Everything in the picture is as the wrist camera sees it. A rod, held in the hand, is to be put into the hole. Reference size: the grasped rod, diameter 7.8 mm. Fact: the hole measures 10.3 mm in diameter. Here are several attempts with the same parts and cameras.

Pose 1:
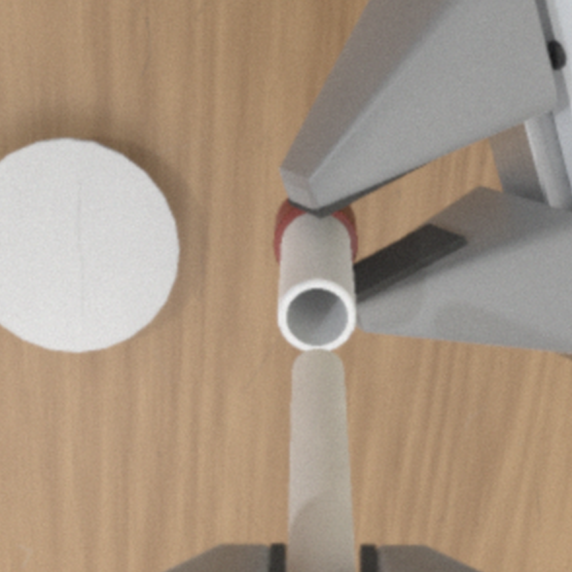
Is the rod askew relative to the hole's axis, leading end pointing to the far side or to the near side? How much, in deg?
0.0°
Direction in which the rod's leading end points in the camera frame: [0.00, -0.55, 0.84]

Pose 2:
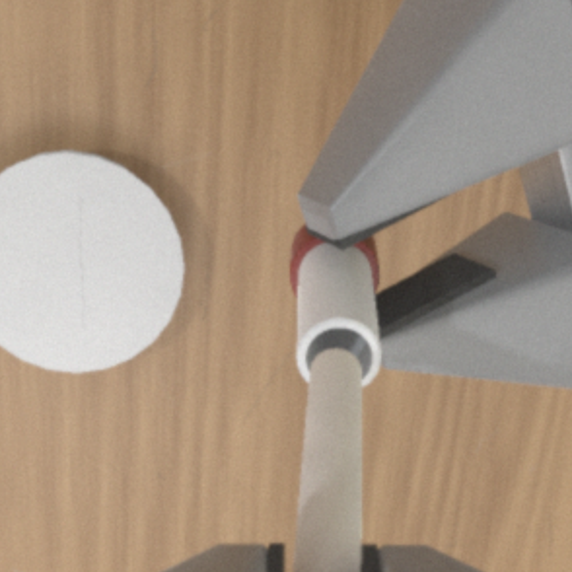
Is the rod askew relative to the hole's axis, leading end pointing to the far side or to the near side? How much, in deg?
Far side, 0.2°
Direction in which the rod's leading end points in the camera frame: [0.04, -0.55, 0.84]

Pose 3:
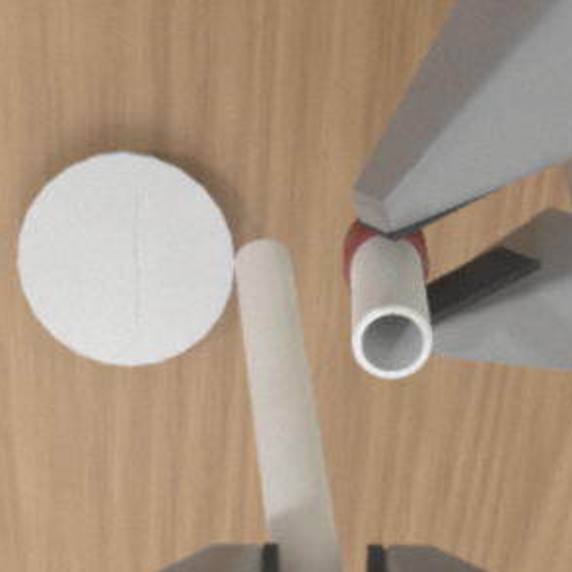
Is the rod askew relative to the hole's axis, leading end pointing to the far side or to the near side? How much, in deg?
Near side, 19.8°
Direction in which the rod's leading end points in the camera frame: [-0.12, -0.79, 0.60]

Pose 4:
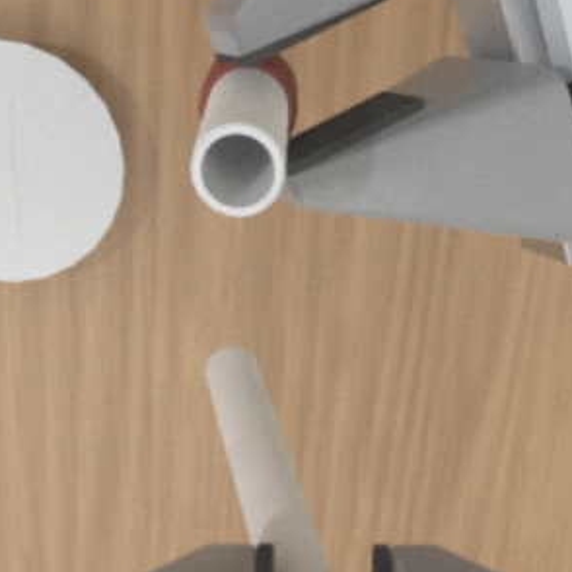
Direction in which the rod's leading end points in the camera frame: [-0.19, -0.55, 0.81]

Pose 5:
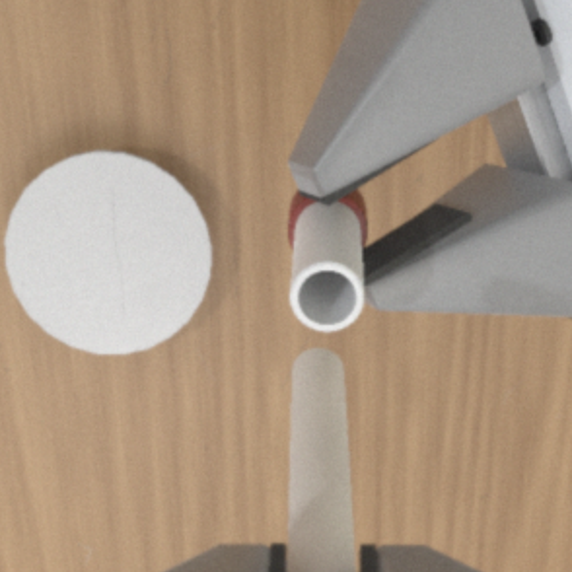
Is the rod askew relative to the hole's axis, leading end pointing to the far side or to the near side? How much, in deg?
Far side, 0.1°
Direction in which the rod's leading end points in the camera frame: [0.00, -0.55, 0.84]

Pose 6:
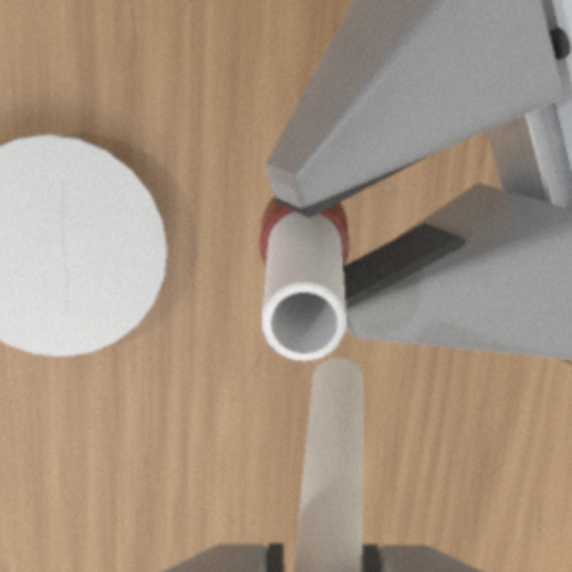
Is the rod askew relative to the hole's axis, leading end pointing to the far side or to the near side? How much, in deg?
Far side, 1.7°
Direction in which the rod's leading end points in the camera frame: [0.05, -0.53, 0.85]

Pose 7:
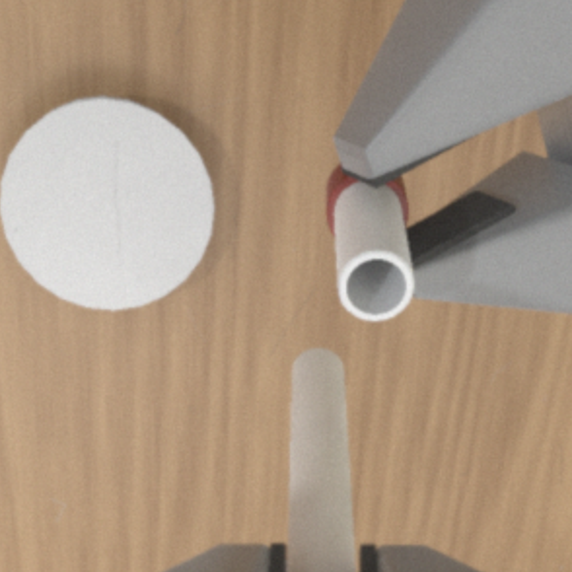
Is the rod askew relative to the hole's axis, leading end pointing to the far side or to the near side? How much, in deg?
Far side, 2.7°
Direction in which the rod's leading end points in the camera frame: [0.00, -0.55, 0.84]

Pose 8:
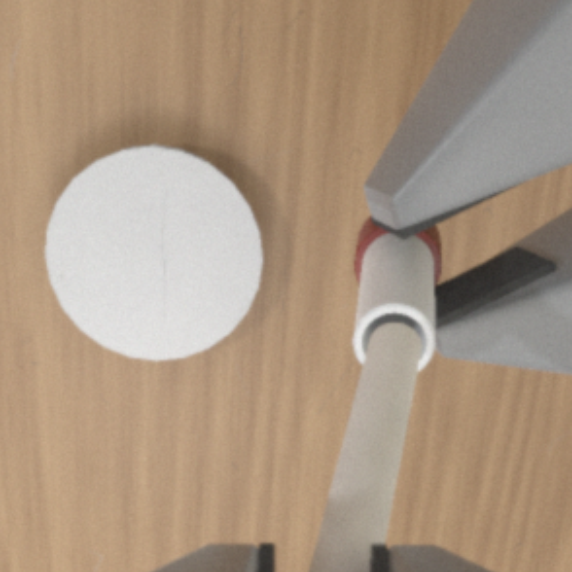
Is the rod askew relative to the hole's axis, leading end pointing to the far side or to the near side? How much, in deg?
Near side, 5.1°
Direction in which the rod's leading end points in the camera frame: [0.17, -0.61, 0.77]
